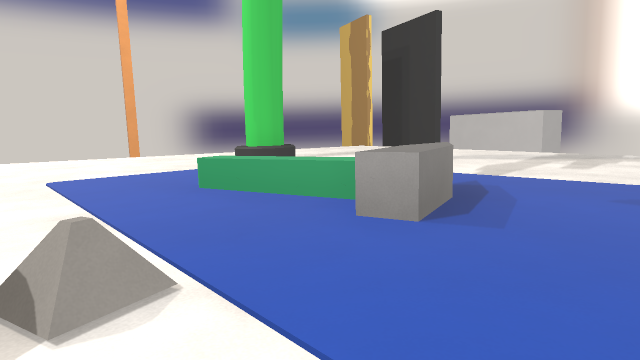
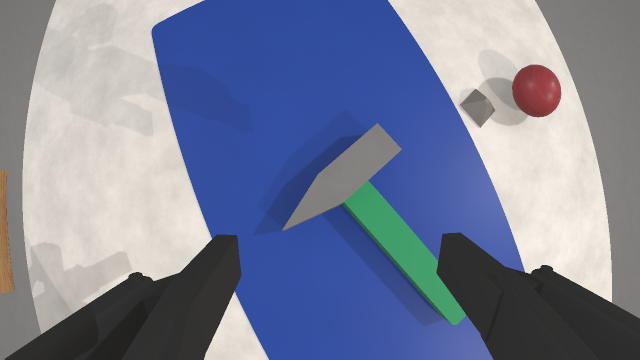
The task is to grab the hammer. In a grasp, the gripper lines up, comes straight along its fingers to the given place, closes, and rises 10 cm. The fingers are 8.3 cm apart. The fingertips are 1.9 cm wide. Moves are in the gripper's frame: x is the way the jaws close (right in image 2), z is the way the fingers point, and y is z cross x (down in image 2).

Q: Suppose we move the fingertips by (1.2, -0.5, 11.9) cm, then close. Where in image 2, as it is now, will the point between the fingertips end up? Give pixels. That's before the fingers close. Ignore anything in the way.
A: (344, 183)

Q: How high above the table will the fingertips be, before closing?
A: 3.1 cm

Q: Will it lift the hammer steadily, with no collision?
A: No.
